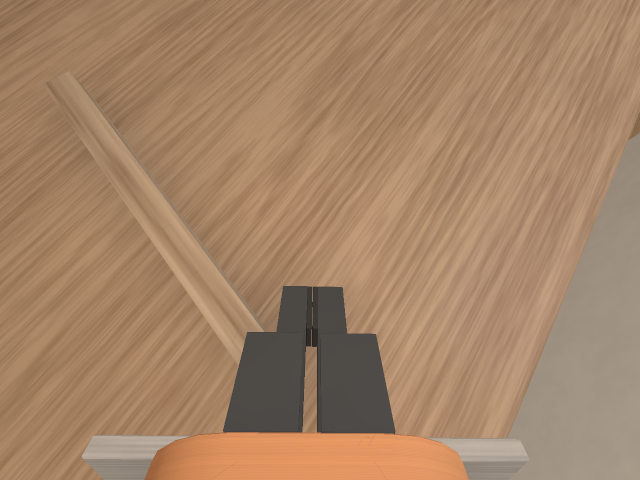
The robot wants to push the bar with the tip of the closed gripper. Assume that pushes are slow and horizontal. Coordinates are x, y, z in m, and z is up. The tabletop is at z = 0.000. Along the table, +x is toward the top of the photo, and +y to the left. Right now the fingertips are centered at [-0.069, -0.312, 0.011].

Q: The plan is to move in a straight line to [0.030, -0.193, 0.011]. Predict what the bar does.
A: It slides along with almost no turn.
